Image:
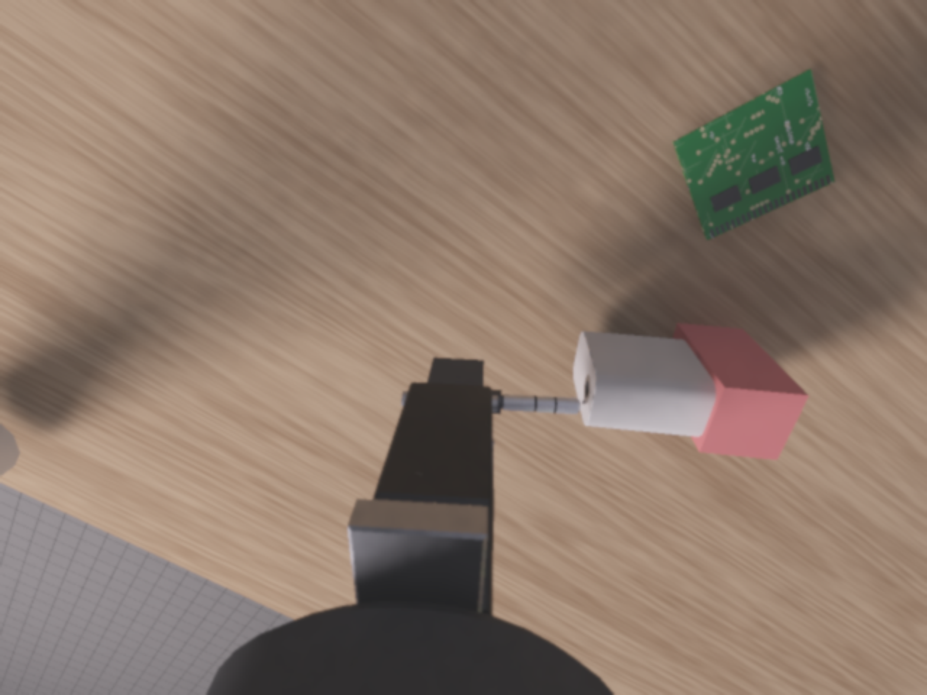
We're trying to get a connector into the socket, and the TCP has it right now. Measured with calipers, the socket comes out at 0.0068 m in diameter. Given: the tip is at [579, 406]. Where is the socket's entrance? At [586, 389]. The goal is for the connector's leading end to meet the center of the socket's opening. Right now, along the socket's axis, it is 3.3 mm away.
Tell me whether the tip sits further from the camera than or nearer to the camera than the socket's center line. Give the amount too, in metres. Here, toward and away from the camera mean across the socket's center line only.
Unclear from this view: probably between 0.0070 m nearer and 0.0050 m further. I'd look again from closer, or from another side.
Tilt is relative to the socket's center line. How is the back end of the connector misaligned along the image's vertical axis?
Tilted down
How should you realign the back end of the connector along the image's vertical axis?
Tilt it up
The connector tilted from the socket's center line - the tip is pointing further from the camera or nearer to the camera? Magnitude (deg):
1° further
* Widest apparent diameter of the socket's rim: 17 px
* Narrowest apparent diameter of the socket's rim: 4 px
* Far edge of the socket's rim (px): [585, 389]
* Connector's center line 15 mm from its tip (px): [540, 404]
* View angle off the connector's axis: 77°
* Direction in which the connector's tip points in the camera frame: [1.00, 0.05, -0.02]
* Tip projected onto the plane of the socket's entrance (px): [588, 406]
